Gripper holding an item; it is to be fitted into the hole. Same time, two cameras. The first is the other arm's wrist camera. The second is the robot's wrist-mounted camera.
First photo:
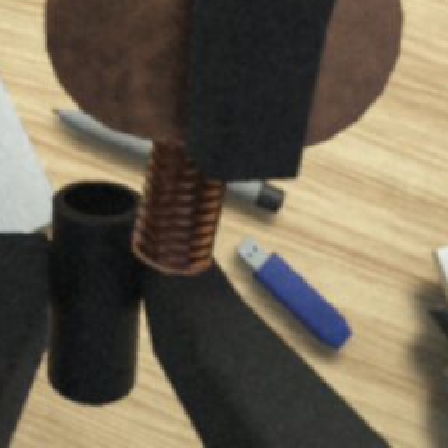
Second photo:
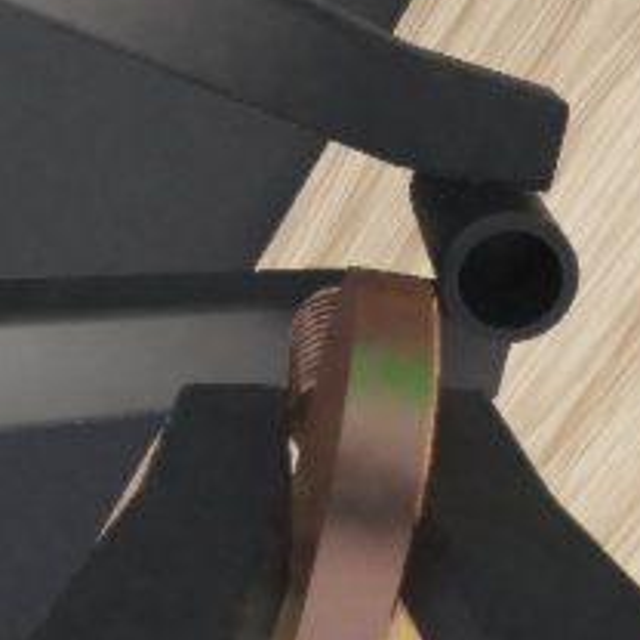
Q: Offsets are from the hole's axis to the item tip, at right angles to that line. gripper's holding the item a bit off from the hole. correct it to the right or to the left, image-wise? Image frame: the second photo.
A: to the right
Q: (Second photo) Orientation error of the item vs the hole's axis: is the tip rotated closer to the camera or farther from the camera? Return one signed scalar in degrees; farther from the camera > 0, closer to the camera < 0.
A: -4
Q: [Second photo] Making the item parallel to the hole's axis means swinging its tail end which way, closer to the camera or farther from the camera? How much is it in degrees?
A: closer, 4°
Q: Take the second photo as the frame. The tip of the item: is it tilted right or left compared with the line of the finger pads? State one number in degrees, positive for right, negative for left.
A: 3
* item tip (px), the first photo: (170, 253)
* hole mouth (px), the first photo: (99, 199)
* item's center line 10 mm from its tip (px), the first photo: (185, 180)
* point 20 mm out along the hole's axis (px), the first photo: (106, 65)
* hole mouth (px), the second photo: (510, 280)
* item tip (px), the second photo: (341, 328)
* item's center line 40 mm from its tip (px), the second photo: (340, 614)
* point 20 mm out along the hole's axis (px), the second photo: (554, 369)
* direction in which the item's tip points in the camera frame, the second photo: [0.05, -0.33, 0.94]
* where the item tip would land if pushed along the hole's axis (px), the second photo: (341, 326)
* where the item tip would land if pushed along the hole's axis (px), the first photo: (170, 258)
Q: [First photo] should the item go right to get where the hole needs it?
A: no
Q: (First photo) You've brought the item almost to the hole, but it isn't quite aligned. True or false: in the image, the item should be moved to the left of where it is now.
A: True
